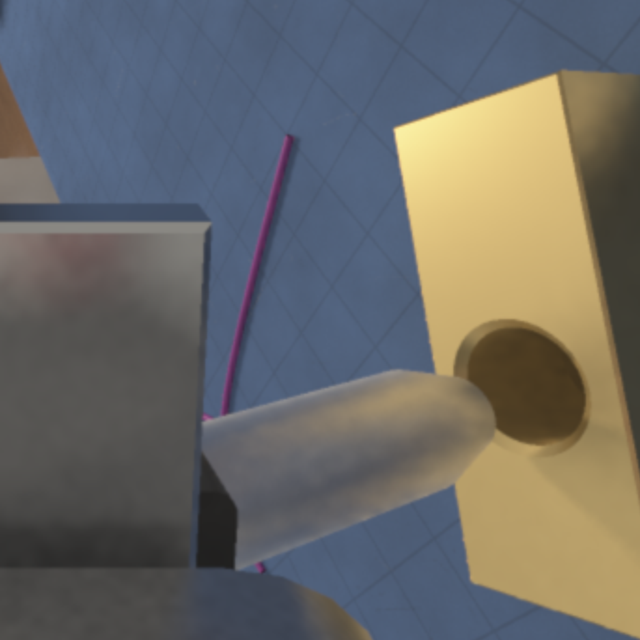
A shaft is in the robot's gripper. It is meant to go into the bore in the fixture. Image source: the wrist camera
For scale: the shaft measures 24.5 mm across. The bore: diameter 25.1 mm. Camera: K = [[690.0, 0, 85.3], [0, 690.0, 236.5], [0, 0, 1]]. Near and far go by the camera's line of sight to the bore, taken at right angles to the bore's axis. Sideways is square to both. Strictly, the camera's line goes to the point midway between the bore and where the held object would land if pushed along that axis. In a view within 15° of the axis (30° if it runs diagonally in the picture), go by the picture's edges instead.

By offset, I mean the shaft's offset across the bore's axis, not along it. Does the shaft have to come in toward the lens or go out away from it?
in
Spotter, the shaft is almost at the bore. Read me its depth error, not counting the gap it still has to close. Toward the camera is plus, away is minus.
-7.7 mm
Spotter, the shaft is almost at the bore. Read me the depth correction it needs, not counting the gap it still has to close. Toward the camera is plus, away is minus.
+7.7 mm
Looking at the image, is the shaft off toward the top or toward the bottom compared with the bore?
It's off toward the bottom of the image.
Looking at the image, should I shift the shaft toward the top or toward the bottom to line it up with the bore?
Shift it toward the top of the image.
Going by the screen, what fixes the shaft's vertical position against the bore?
Bring it higher
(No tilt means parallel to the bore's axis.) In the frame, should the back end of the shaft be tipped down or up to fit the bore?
up
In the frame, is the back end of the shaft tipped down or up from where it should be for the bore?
down
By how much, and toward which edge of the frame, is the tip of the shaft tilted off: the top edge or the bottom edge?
2° toward the top edge
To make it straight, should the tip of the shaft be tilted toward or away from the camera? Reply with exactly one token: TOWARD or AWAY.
AWAY
